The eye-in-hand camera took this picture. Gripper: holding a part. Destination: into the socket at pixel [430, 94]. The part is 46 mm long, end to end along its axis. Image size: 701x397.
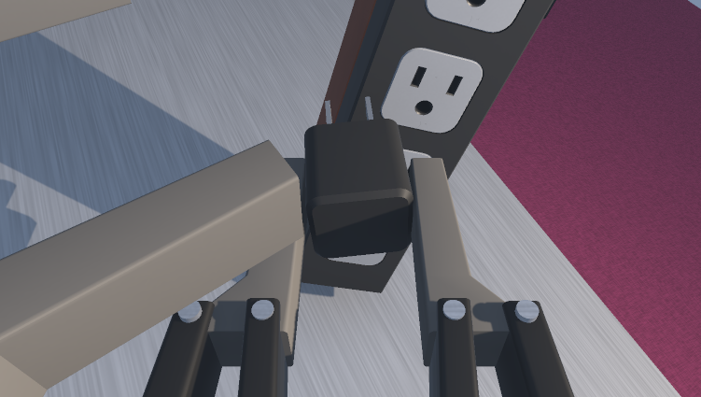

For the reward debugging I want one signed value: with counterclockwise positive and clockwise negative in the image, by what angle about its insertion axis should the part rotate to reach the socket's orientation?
-20°
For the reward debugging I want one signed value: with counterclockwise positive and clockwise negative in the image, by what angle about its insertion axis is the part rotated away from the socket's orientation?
20°
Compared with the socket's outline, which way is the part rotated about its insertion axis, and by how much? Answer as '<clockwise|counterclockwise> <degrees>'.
counterclockwise 20
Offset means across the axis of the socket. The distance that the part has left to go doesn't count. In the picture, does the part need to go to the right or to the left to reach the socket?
It needs to go to the right.
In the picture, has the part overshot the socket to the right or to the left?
It has overshot to the left.
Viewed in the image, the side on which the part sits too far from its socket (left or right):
Left
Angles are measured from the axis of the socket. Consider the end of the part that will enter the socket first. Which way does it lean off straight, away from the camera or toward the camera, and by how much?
Toward the camera, 2°
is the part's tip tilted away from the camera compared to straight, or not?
no
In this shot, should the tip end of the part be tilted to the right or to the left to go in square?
It should be tilted to the right.
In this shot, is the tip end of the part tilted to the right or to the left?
It's tilted to the left.
